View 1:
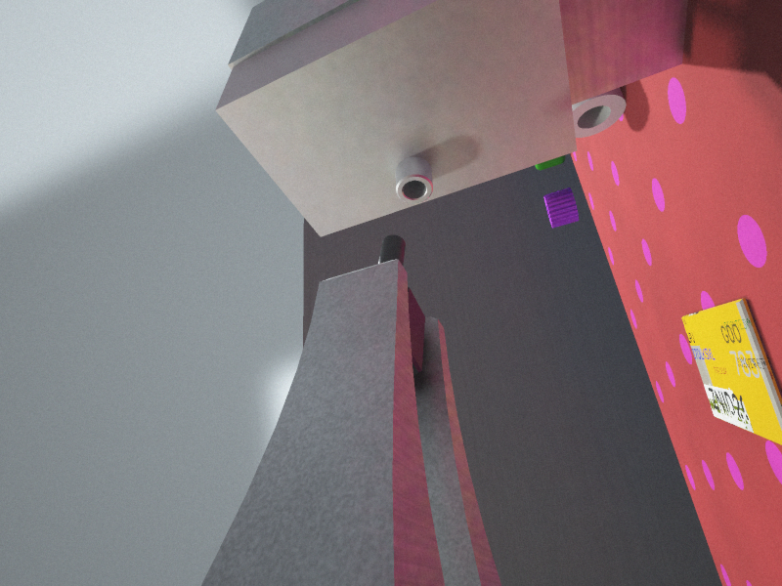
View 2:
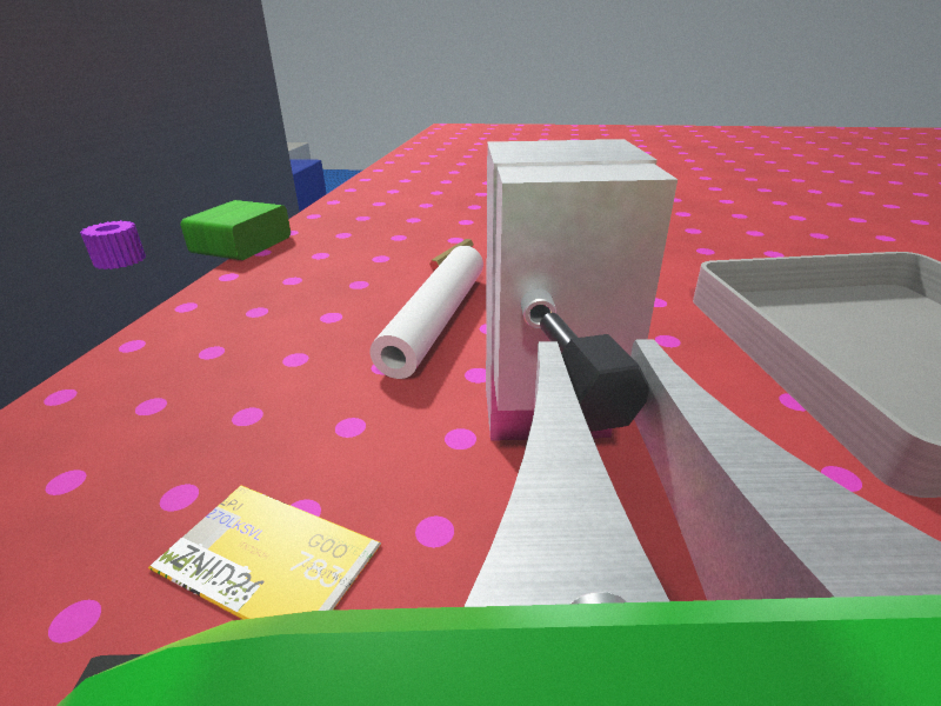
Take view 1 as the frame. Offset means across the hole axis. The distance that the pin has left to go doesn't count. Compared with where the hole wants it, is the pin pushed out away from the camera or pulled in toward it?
Pushed out
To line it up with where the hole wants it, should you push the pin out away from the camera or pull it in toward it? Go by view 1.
Pull in
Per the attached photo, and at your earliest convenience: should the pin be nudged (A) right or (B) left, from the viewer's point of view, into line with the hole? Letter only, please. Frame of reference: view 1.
A
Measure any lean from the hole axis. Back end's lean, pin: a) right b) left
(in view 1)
b
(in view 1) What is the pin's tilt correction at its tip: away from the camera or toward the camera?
The tip needs 10° toward the camera.
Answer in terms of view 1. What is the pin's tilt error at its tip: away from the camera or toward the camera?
The tip is off by 10° away from the camera.
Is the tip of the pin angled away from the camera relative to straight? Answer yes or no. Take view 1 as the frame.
yes
